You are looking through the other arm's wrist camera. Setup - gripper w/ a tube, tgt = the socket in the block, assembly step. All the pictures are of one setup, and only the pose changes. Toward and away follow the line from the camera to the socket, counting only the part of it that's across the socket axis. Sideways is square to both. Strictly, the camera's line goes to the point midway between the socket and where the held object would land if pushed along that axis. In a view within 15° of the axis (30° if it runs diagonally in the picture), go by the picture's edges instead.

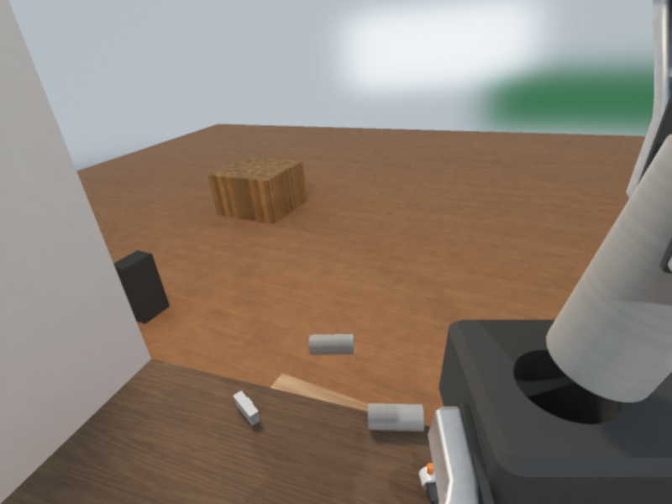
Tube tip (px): (597, 358)

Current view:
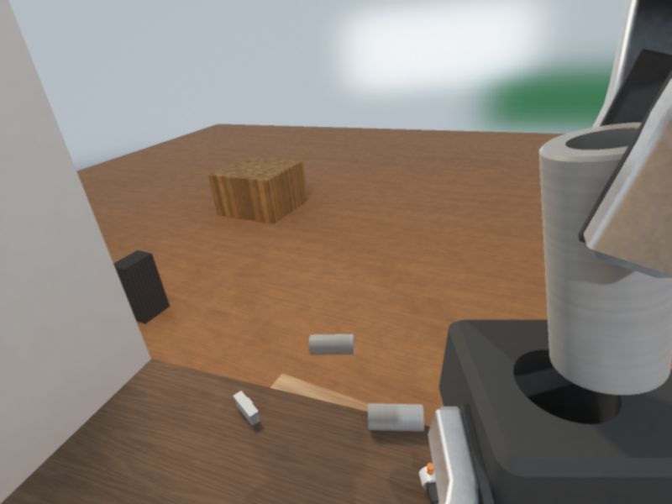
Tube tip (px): (606, 357)

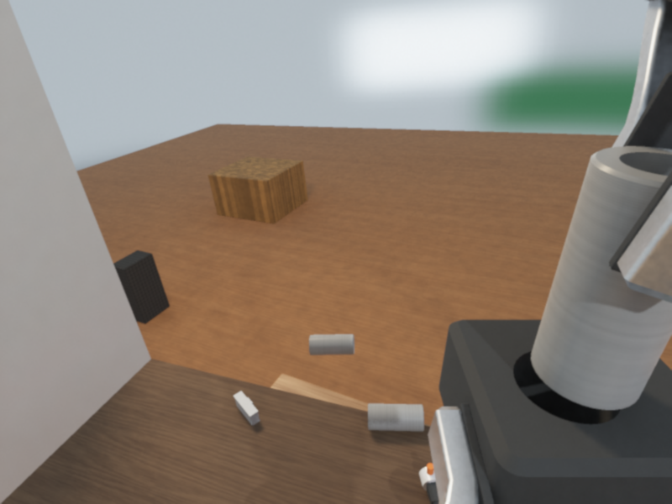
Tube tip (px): (583, 369)

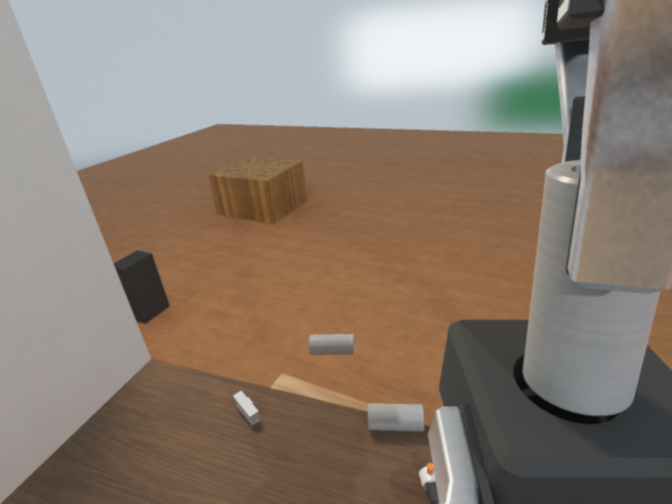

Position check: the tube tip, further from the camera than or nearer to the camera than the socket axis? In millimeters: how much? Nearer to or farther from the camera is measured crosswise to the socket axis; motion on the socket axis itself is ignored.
Nearer, 1 mm
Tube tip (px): (575, 379)

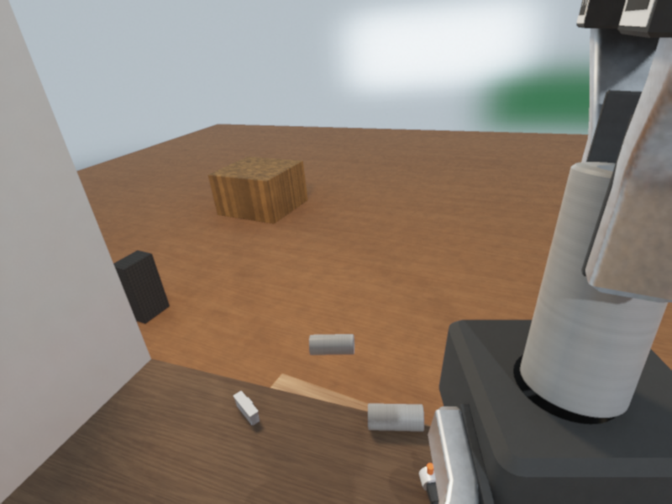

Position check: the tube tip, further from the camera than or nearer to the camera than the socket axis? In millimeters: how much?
Nearer, 2 mm
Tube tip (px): (572, 382)

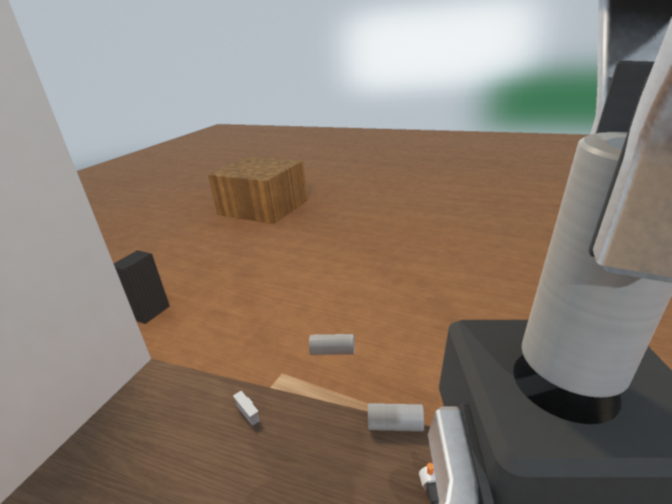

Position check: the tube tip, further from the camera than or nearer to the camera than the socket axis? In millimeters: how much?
0 mm
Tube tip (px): (574, 358)

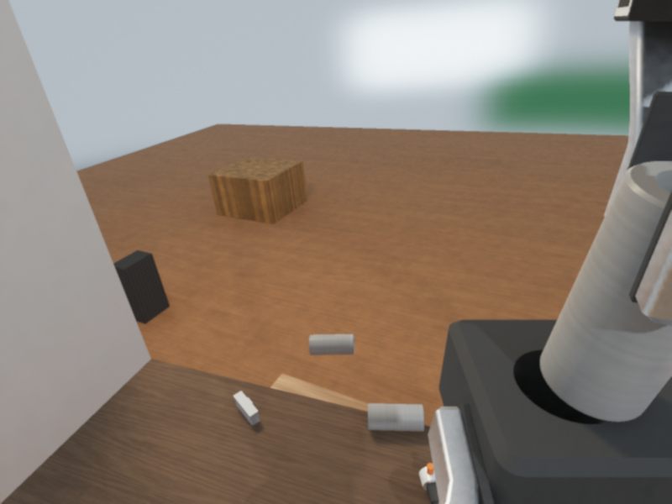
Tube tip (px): (591, 377)

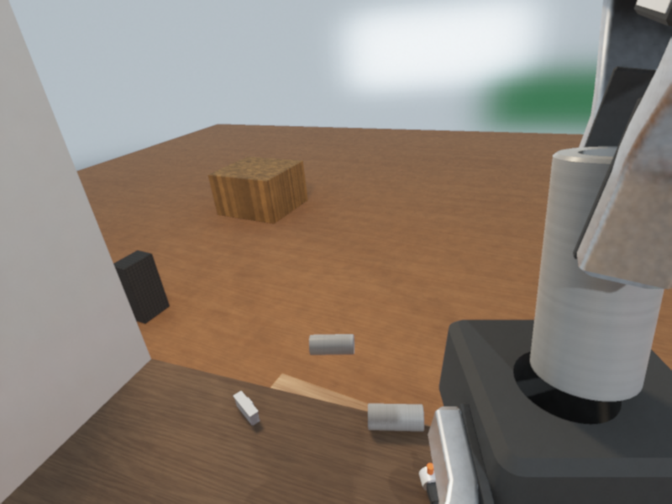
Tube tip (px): (583, 368)
